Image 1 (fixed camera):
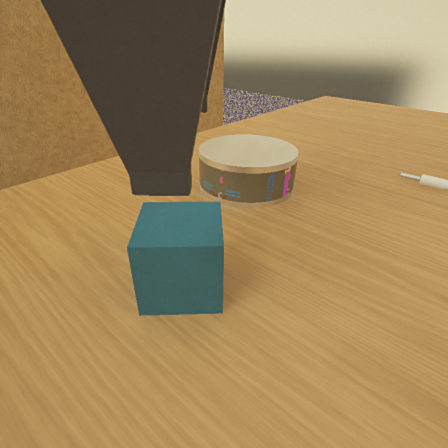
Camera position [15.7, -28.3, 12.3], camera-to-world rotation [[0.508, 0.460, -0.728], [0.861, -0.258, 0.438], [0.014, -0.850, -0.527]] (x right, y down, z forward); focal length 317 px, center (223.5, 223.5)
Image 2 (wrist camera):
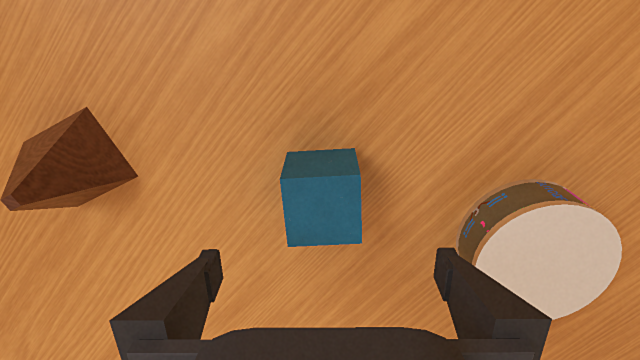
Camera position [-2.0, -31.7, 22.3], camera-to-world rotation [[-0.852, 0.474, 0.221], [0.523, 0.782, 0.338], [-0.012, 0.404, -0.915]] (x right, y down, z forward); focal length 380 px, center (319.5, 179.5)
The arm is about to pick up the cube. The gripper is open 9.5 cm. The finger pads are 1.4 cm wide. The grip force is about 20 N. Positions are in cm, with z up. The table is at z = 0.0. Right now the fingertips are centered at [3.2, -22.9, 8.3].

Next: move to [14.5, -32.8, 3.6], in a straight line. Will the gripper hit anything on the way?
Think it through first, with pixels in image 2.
Path of the gripper's tip: [327, 263] to [51, 169]
Height above the table: 8.3 cm to 3.6 cm
After 9.9 cm, a finger hits the wooden pyramid at [34, 202].
Answer: Yes.

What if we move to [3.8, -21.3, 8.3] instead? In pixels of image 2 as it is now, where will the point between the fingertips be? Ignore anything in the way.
[334, 293]

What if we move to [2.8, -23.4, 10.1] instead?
[331, 278]

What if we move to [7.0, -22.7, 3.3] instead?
[272, 242]

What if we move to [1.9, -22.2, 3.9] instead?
[353, 214]
